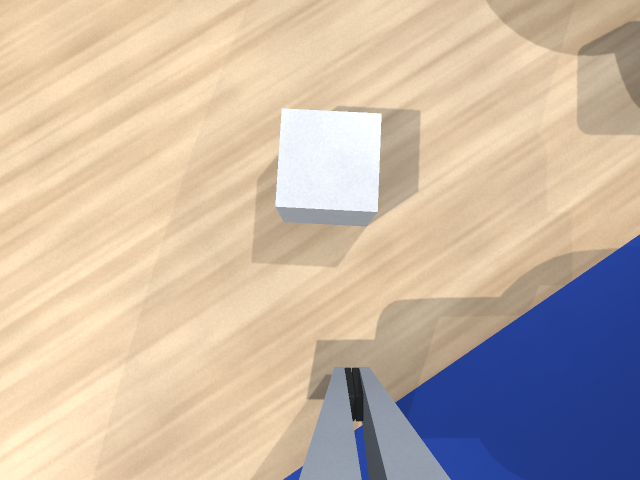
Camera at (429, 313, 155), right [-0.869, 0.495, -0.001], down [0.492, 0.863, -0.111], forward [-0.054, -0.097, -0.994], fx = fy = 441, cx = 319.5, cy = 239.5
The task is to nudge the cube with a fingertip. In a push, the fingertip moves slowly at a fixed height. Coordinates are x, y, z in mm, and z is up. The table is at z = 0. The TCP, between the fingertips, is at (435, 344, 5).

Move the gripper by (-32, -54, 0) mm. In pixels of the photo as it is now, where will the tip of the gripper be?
(352, 192)

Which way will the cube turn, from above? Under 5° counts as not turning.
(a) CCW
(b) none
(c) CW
a

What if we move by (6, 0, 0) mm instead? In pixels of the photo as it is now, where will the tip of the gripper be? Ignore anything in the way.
(336, 387)
